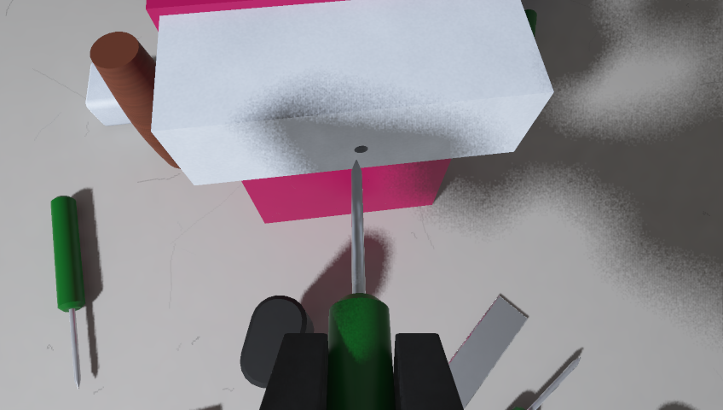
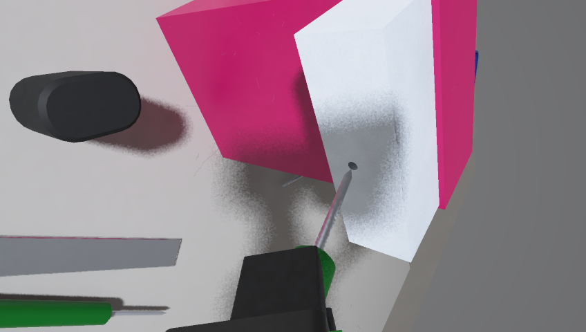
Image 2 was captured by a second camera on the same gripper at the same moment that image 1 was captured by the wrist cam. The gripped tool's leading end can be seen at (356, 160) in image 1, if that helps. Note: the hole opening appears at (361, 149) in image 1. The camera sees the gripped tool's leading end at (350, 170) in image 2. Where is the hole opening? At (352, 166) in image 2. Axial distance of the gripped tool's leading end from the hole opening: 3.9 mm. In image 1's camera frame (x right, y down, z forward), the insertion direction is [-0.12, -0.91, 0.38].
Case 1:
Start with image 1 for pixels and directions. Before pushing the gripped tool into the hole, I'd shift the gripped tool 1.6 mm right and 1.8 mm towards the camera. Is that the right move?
Not yet. That move goes the wrong way. Swing the gripped tool's rear end 5° right and 16° away from the camera, pivoting on its tip. Move the gripped tool 1.6 mm right and 1.8 mm away from the camera. Then guide it straight in.

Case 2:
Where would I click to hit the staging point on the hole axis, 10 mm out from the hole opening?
(366, 183)

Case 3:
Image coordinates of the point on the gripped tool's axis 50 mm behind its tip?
(360, 358)

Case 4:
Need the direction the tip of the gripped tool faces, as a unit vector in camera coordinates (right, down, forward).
[-0.02, -0.78, 0.62]

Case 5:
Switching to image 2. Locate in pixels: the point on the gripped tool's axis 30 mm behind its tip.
(325, 231)

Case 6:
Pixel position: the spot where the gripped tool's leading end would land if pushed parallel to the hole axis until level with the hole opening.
(356, 162)

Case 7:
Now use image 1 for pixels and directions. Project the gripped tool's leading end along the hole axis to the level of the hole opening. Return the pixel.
(354, 146)
